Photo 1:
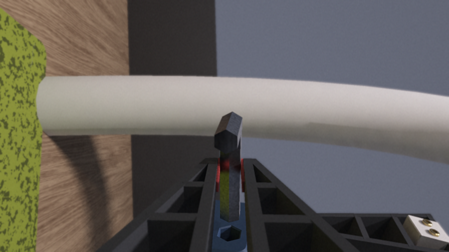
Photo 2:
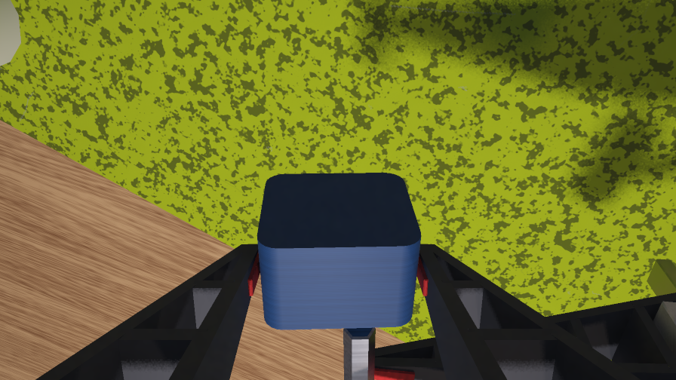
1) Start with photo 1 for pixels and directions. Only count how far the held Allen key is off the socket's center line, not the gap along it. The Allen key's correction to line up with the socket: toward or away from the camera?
Toward
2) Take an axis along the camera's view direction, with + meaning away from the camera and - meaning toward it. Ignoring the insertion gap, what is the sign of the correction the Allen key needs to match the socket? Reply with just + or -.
-
